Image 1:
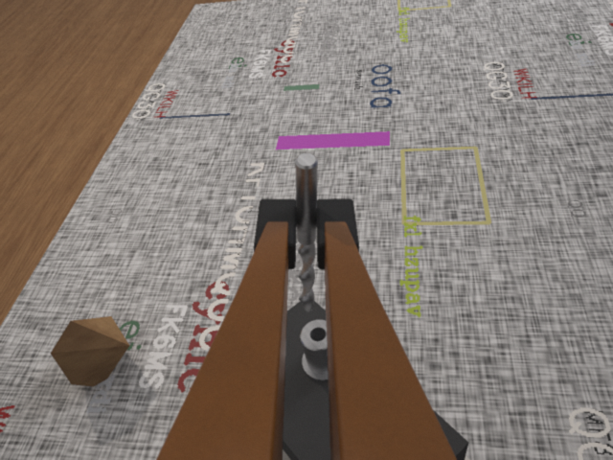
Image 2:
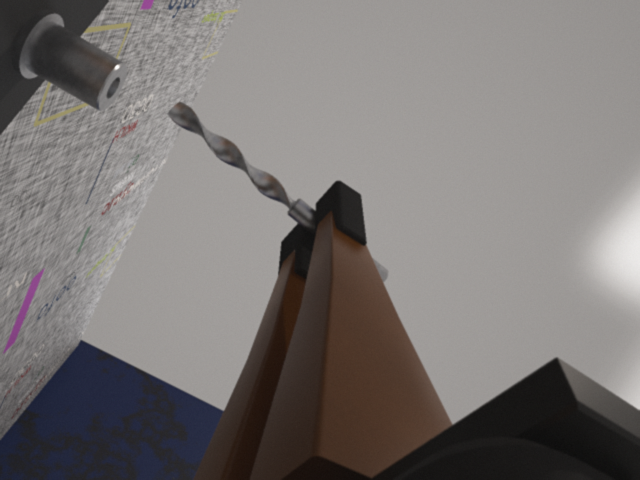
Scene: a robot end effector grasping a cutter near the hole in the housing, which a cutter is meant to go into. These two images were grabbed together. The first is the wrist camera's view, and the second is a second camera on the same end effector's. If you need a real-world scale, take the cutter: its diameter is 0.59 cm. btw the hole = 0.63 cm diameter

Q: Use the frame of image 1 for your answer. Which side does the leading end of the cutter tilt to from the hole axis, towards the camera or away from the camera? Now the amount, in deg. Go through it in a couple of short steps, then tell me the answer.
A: Leading end at (306,305)
50 mm back along its center line: (306,219)
If it were straight, that would be at (284,209)
The difference has a component of 13.6 px towards the camera
At about 2.34 px/mm, that's 13.6 / 2.34 = 5.8 mm
Its rear end leans asin(5.8 / 50) = 7° that way, so its leading end points away from the camera
Answer: away, 7°

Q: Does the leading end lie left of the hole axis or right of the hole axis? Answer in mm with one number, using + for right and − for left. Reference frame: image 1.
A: -1.9

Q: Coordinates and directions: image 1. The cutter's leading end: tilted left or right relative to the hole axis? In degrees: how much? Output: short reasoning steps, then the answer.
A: Leading end at (306,305)
50 mm back along its center line: (306,219)
If it were straight, that would be at (284,209)
The difference has a component of 19.3 px right
At about 3.37 px/mm, that's 19.3 / 3.37 = 5.7 mm
Its rear end leans asin(5.7 / 50) = 7° that way, so its leading end points left
Answer: left, 7°

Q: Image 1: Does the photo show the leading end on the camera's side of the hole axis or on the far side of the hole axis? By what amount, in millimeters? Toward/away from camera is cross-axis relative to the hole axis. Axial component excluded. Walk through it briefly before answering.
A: Image 1: leading end at (306,305), hole at (318,334)
Image 2: leading end at (173,107), hole at (113,87)
Let g be the gap along the axis, d the offset away from image 1's camera, and s the offset to the right in image 1
s ≈ -1.9 mm
In image 1 it looks 11.0 mm out along the axis: 0.54 g + 0.84 d + 0.01 s = 11.0
In image 2 it looks 15.0 mm out along the axis: 0.96 g + 0.23 d + 0.18 s = 15.0
Solving: g = 15.2 mm, d = 3.4 mm
Answer: far side, 3.4 mm
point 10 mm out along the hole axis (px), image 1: (314,319)
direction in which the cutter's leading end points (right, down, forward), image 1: [0.00, 0.62, 0.78]
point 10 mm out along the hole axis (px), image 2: (148,108)
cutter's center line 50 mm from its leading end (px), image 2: (317,226)
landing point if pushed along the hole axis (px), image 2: (121,77)
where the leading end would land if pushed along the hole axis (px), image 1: (311,328)
